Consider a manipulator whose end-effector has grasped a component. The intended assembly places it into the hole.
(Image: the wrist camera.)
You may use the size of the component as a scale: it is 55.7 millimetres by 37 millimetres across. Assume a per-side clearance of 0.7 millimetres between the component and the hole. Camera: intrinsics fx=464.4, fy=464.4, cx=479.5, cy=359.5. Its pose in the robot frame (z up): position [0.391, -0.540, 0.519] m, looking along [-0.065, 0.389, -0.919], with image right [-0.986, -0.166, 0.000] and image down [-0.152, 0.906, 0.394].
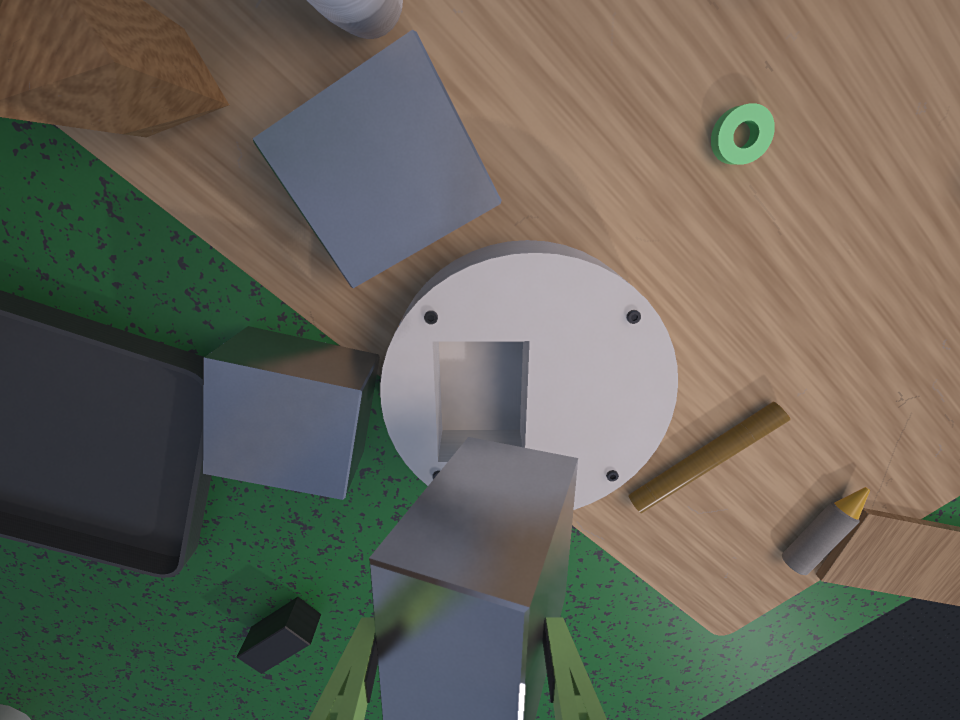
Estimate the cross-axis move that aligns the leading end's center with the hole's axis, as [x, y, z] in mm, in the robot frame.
[15.9, -17.0, 0.0]
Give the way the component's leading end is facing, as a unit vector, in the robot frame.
[-0.36, 0.01, -0.93]
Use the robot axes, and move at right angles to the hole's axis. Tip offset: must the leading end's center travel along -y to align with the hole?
Yes
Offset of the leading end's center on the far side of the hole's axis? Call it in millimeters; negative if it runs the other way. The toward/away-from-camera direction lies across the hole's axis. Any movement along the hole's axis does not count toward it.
20.2
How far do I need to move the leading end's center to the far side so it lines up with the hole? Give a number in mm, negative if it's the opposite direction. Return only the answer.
-20.2
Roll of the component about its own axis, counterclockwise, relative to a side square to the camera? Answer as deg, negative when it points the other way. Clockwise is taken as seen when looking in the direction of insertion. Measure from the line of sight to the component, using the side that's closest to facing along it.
18
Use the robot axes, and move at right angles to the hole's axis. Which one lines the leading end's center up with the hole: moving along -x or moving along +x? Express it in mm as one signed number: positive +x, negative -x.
15.9
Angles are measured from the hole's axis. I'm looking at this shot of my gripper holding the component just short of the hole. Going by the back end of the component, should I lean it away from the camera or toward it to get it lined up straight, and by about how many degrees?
Away from the camera, 6°
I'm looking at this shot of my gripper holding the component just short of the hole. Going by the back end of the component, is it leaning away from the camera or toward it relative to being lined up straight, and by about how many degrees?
Toward the camera, 6°
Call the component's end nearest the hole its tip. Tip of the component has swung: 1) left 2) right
2
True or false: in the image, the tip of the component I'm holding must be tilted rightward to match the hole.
False
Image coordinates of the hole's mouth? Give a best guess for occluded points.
(481, 405)
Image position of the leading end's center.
(518, 516)
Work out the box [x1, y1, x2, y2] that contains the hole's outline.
[432, 341, 529, 461]
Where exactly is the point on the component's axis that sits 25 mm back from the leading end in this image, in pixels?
(495, 567)
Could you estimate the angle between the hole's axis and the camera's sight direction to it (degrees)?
29°
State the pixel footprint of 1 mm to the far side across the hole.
2.1
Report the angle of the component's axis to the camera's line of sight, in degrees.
40°
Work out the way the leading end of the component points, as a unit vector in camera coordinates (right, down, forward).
[0.35, -0.31, 0.89]
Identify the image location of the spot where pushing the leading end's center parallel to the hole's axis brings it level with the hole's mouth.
(510, 444)
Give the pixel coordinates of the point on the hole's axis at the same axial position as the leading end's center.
(481, 470)
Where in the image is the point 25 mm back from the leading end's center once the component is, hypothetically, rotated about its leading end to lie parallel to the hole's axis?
(524, 575)
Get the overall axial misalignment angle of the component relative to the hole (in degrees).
21°
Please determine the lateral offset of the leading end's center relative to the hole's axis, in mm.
23.2 mm
